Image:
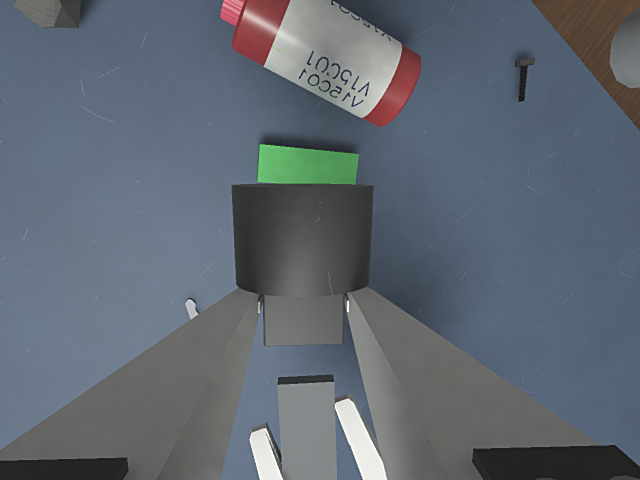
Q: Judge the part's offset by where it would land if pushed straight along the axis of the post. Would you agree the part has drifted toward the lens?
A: Yes
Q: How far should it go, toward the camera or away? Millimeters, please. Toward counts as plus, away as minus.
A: -2.6 mm
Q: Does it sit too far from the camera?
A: No.
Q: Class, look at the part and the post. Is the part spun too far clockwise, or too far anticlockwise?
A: anticlockwise
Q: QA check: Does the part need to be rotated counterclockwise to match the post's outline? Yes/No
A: No
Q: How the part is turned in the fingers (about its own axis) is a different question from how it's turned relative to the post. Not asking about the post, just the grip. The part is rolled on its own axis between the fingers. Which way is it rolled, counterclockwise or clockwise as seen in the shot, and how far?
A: Counterclockwise, 2.3°
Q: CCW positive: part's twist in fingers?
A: +2.3°
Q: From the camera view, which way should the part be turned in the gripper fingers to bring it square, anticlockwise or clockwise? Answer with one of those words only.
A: clockwise
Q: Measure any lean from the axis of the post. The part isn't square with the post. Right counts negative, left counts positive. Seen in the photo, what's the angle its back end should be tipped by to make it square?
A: 2.3°
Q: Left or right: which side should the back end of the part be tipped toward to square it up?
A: Left
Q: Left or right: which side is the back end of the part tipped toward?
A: Right
